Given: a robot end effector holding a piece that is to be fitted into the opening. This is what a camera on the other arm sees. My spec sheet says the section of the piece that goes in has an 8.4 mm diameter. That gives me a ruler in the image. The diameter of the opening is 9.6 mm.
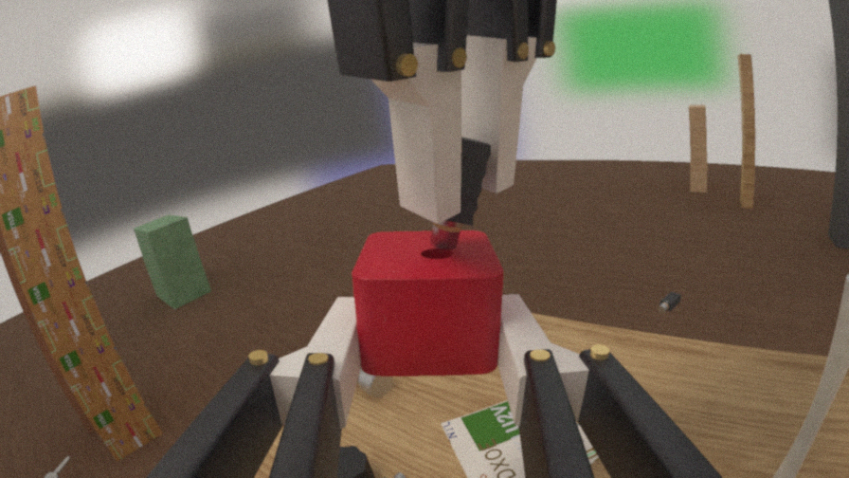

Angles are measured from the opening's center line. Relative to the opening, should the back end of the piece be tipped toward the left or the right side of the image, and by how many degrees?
Toward the left side, 13 degrees
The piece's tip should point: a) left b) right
b
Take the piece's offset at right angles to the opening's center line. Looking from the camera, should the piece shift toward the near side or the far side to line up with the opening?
Near side
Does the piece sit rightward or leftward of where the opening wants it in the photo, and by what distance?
Rightward, 2 mm
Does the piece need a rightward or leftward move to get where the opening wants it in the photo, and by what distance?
Leftward, 2 mm
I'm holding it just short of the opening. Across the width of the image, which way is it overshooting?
To the right.
